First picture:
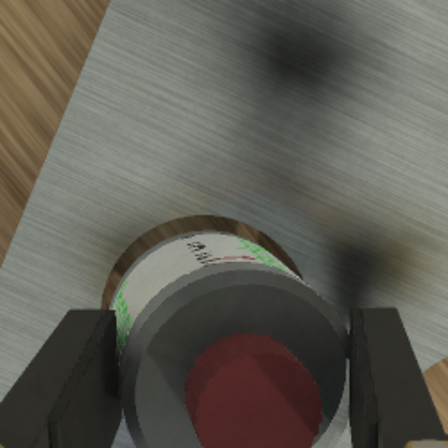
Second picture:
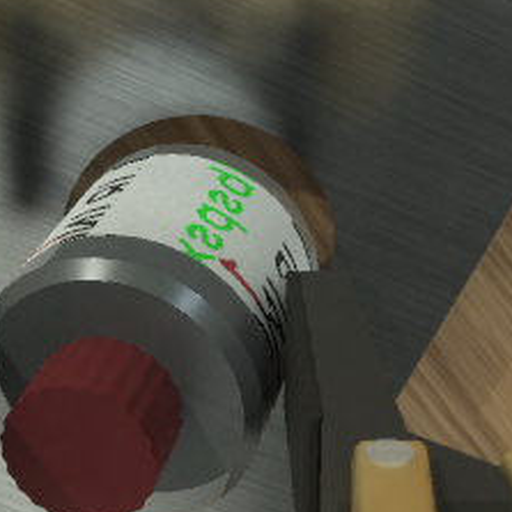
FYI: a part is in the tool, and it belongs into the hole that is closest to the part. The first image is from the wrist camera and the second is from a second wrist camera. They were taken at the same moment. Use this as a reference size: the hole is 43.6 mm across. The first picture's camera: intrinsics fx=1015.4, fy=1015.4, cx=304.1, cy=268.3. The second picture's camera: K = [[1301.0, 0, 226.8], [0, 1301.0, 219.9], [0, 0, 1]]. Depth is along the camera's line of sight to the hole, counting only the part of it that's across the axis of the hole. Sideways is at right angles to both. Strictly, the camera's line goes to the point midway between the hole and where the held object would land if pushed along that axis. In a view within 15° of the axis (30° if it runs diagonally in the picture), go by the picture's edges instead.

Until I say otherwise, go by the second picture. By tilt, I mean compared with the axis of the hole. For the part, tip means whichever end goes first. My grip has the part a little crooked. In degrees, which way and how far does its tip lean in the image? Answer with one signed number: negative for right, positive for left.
-13.7°

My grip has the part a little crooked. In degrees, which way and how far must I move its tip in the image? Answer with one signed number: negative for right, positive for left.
13.7°
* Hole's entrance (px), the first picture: [205, 319]
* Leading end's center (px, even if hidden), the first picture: [204, 324]
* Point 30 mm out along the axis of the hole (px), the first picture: [190, 361]
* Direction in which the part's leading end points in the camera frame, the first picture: [-0.24, -0.19, 0.95]
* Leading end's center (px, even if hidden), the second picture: [196, 256]
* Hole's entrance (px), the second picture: [197, 243]
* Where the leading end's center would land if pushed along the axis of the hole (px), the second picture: [197, 244]
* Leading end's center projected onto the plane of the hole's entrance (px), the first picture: [206, 319]
